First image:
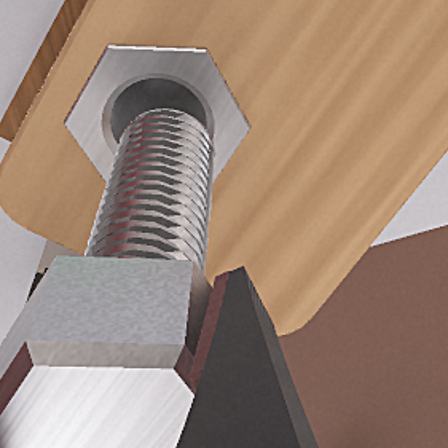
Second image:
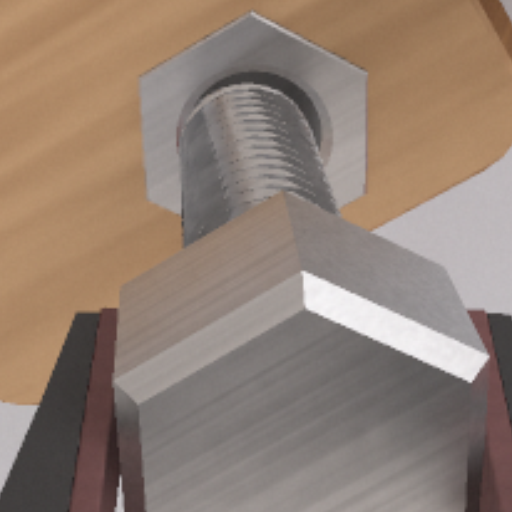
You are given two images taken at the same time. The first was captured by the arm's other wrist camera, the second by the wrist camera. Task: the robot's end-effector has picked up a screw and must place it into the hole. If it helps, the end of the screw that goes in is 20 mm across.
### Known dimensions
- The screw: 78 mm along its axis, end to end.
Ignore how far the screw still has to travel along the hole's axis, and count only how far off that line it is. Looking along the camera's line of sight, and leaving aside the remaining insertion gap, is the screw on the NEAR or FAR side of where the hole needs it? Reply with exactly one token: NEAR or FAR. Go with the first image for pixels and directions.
FAR
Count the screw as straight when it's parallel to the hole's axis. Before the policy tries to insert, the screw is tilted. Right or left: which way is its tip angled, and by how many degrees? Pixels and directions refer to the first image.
Right, 2.4 degrees
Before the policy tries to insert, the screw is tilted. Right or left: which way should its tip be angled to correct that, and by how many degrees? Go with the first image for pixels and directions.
Left, 2.4 degrees
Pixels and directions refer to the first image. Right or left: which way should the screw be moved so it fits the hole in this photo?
left
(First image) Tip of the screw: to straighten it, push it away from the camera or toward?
Away
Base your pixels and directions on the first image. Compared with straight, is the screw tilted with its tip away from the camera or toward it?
It's tilted with its tip toward the camera.
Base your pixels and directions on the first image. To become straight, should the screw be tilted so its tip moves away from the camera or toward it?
It should be tilted so its tip moves away from the camera.
